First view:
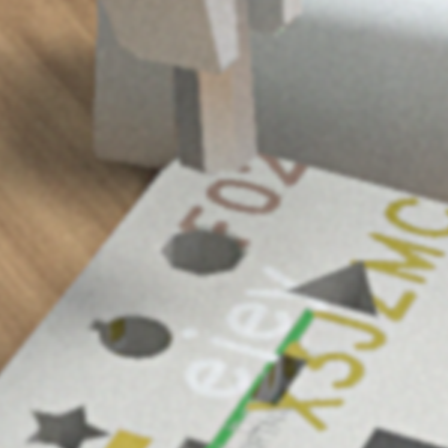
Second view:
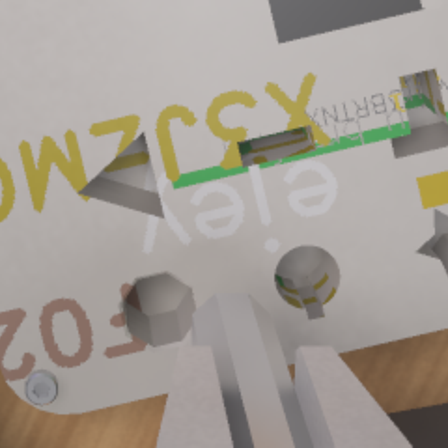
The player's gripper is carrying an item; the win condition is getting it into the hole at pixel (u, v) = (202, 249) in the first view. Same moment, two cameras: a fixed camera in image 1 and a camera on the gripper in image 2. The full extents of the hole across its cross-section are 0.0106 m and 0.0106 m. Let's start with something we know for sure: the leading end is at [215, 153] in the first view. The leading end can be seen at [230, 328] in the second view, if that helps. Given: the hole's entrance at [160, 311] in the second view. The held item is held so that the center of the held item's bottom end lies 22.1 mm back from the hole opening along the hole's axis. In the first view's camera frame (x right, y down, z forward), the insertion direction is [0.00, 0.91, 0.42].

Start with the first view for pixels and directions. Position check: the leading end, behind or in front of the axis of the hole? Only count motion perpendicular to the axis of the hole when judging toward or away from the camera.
In front

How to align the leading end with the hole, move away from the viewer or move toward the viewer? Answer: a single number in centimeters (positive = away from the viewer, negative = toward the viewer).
1.00

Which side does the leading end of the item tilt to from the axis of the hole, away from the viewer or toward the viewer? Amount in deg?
Toward, 3°

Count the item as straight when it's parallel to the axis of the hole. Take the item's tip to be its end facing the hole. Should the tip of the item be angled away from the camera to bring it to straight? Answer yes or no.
yes

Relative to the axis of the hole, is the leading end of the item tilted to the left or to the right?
Right
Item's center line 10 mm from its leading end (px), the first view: [211, 86]
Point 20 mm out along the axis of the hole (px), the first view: [207, 124]
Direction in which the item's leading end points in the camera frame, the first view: [0.09, 0.93, 0.36]
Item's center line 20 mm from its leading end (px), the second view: [254, 419]
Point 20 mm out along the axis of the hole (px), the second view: [171, 372]
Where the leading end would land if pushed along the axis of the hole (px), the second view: [210, 266]
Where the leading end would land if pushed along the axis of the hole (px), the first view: [210, 293]

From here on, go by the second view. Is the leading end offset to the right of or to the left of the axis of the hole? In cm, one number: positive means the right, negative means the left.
0.89

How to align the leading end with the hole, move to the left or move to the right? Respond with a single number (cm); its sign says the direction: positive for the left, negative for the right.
0.89
